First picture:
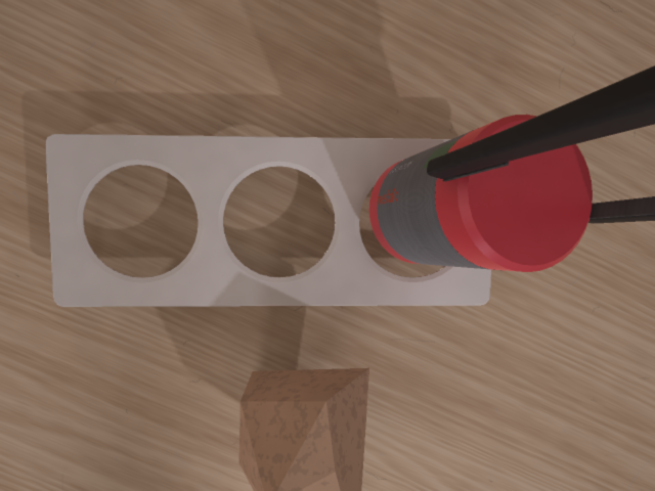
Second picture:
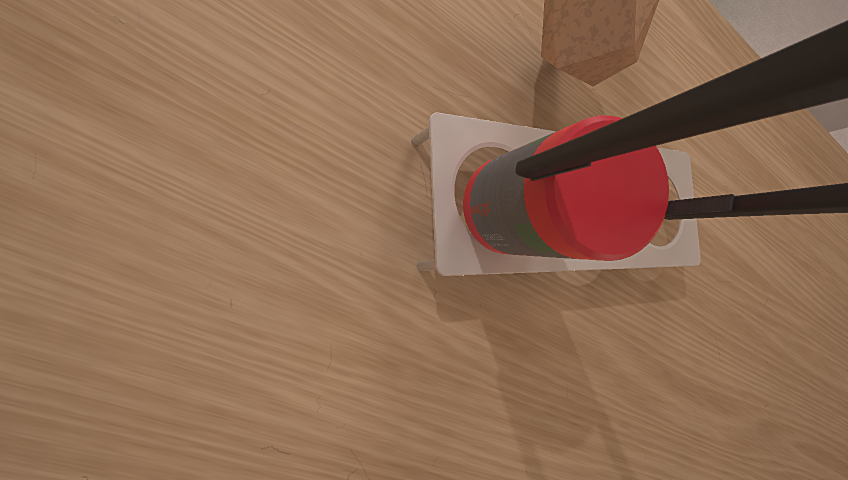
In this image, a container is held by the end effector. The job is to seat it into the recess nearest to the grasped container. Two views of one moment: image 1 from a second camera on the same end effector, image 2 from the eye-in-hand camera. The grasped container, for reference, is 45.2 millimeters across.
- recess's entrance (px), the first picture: (414, 223)
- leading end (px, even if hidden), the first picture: (416, 211)
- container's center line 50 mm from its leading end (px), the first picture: (484, 200)
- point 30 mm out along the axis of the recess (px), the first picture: (432, 227)
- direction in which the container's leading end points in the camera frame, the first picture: [-0.26, 0.00, 0.96]
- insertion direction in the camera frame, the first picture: [-0.05, -0.10, 0.99]
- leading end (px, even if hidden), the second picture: (506, 205)
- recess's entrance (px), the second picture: (499, 196)
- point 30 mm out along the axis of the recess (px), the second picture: (543, 182)
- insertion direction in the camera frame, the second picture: [-0.46, 0.11, 0.88]
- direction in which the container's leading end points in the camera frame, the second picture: [-0.26, 0.00, 0.96]
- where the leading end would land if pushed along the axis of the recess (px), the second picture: (500, 207)
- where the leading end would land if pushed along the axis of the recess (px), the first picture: (414, 210)

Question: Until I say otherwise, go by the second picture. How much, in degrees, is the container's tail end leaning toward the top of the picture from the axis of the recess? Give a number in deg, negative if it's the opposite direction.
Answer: -2

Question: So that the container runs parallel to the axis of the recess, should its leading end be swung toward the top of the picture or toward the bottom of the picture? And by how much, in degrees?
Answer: down, 2°

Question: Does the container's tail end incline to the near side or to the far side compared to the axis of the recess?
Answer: near side

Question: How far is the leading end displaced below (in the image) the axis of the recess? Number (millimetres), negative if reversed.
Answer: 5.4
